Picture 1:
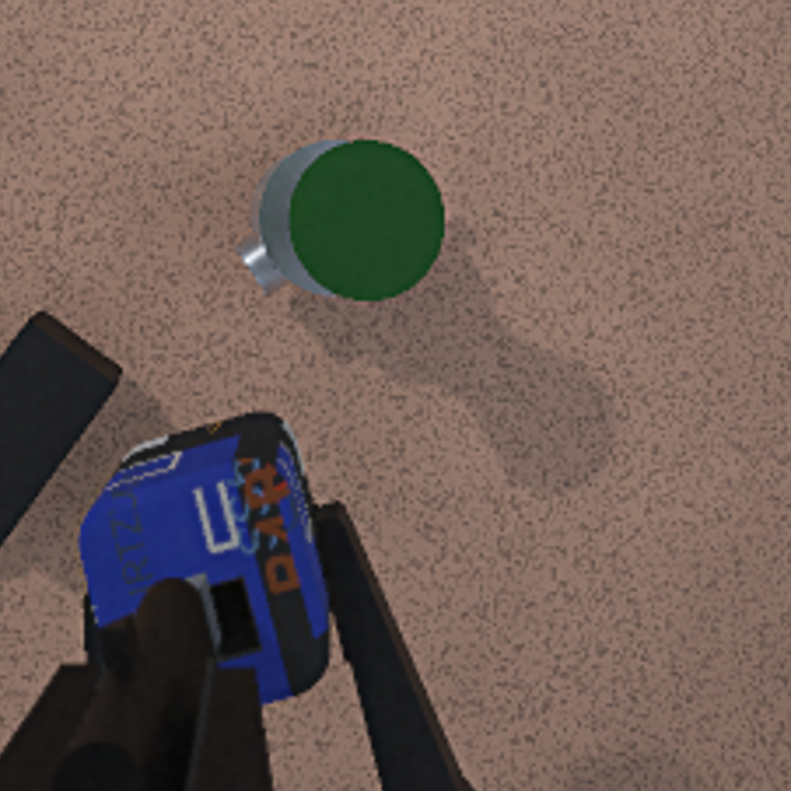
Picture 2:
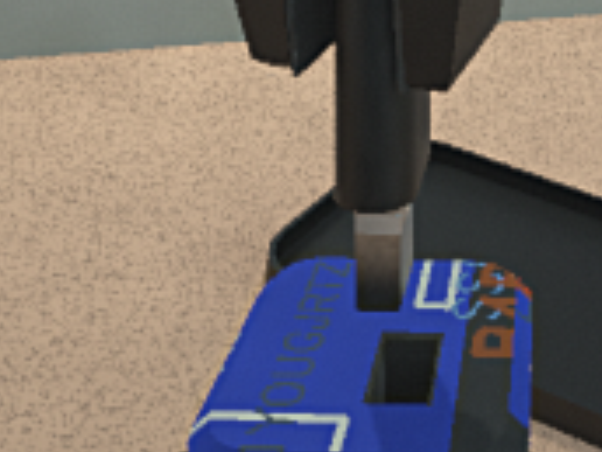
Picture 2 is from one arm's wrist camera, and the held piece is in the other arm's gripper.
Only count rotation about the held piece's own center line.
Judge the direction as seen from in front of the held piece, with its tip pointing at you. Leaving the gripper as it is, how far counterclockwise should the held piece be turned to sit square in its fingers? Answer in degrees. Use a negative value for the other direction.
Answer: 16
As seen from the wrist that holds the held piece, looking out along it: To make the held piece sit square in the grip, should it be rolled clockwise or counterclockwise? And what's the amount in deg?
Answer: Clockwise, 16°
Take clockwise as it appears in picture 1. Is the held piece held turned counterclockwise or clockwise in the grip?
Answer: Counterclockwise
